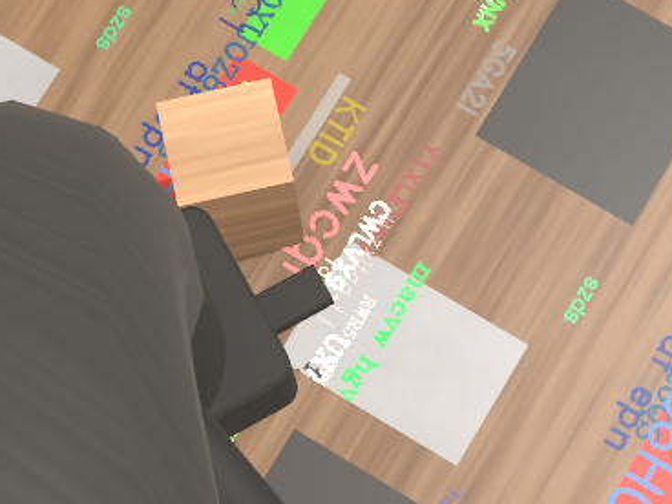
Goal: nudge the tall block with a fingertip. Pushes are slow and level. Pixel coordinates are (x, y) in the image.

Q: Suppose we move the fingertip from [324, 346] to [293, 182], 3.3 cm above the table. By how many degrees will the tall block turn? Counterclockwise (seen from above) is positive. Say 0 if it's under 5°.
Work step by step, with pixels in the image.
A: In the image, it goes mostly up.
The center of mass is at [235, 177]. Projected to the push's height, it's at [236, 182].
The push's line passes right of the center of mass.
Pushing up, right of the center of mass, turns it counterclockwise.
Answer: 17
